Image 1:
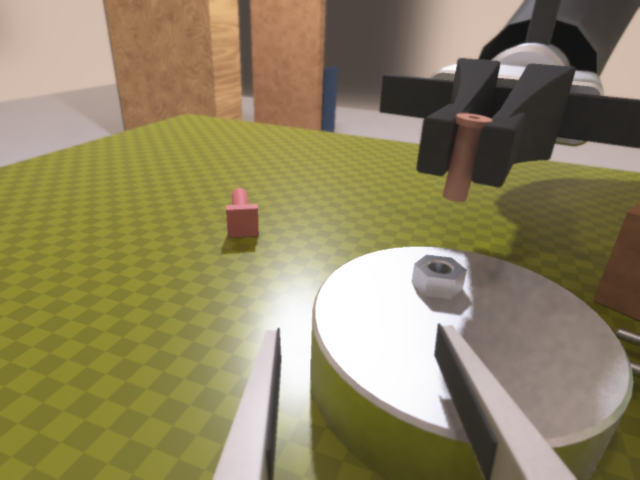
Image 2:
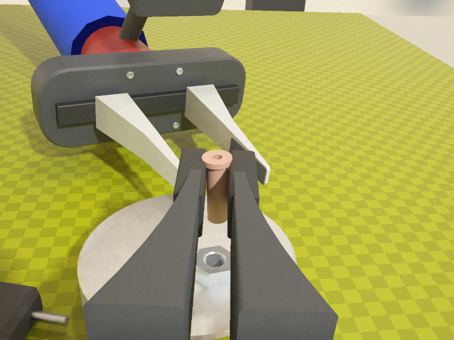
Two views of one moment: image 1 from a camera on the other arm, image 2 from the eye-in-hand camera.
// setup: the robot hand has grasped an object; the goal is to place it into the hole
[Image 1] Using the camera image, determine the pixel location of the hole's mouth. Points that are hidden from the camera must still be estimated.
(440, 266)
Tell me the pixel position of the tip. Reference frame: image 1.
(454, 197)
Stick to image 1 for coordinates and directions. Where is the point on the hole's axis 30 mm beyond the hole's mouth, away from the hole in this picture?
(455, 185)
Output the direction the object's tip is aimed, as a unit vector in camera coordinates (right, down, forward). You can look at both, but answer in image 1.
[-0.09, 0.88, 0.47]
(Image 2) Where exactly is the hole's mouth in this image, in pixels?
(214, 259)
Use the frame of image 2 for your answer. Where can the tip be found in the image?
(217, 217)
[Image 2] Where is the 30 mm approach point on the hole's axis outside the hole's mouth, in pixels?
(217, 198)
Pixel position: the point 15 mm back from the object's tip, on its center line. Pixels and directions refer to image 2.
(217, 184)
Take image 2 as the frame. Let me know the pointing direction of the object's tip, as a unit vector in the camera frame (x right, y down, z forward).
[0.00, 0.86, 0.52]
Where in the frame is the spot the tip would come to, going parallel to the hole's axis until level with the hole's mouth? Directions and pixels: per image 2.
(215, 266)
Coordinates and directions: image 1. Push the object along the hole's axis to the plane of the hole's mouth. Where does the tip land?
(442, 261)
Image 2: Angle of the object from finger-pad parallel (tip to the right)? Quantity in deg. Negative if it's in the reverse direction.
3
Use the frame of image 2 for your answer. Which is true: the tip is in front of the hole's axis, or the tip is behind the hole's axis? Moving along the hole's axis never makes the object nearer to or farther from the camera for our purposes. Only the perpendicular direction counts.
In front
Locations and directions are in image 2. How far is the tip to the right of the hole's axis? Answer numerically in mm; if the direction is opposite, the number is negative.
0.4
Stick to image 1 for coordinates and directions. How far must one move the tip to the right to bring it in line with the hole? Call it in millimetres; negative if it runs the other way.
-0.3
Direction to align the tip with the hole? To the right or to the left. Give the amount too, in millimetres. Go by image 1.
0.3 mm left
